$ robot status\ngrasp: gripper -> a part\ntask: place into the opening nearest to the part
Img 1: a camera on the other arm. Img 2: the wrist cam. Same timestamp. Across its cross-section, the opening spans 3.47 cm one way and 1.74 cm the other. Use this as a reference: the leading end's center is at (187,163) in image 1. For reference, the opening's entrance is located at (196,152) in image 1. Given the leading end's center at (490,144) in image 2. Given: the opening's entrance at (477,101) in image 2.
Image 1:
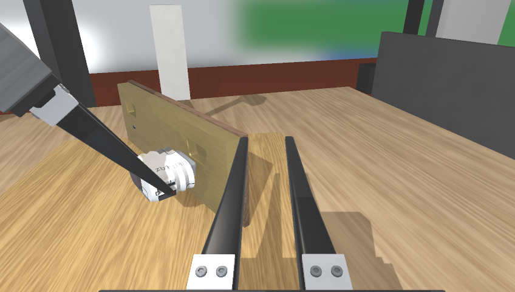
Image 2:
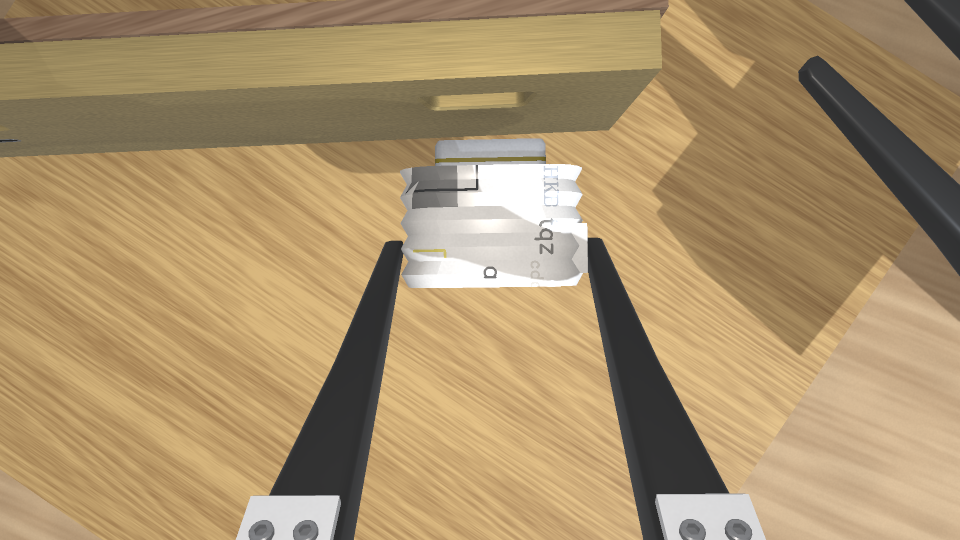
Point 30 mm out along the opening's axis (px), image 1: (167,162)
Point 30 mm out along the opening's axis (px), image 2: (480,198)
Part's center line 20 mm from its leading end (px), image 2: (491,206)
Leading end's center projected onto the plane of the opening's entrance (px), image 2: (488,105)
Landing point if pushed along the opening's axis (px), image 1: (199,159)

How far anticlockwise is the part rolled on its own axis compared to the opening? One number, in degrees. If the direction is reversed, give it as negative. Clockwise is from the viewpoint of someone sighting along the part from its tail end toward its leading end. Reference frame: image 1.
0

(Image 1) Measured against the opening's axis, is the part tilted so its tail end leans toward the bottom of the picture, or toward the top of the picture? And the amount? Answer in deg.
1° up

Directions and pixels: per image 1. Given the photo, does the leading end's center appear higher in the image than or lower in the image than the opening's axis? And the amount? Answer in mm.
7 mm lower

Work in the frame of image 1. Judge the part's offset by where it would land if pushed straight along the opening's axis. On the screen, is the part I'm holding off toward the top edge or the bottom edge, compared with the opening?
bottom

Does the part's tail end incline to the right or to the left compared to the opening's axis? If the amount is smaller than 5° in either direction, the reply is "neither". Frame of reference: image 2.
neither

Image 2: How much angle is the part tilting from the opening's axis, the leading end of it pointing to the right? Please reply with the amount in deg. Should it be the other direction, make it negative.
1
